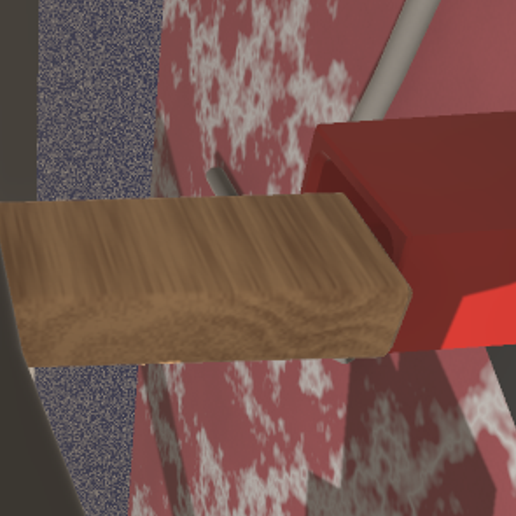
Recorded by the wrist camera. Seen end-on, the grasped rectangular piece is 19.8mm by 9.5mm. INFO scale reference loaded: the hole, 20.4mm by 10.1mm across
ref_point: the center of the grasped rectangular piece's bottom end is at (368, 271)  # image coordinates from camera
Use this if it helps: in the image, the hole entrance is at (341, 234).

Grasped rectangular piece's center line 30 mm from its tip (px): (95, 279)
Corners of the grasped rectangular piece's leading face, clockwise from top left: (348, 198), (413, 291), (390, 351), (330, 254)
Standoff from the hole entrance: 0.5 mm
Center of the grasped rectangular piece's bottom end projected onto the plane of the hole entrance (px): (373, 271)
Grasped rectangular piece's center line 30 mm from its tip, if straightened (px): (96, 290)
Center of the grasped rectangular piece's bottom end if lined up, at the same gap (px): (337, 234)

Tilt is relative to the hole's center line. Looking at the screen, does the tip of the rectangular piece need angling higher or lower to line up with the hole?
Higher

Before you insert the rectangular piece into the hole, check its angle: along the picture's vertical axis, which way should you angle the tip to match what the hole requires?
Up

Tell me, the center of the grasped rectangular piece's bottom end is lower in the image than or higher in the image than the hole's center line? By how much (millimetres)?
Lower, 4.4 mm

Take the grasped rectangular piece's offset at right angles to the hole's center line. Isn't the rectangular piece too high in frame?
No

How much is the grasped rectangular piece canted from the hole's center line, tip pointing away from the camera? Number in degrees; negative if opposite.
-1

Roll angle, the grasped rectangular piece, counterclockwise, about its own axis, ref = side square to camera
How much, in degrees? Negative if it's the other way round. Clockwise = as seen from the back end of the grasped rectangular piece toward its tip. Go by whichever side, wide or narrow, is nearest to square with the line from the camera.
-36

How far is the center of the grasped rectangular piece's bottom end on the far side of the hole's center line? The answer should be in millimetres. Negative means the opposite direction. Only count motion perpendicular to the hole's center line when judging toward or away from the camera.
-7.2
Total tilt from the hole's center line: 2°
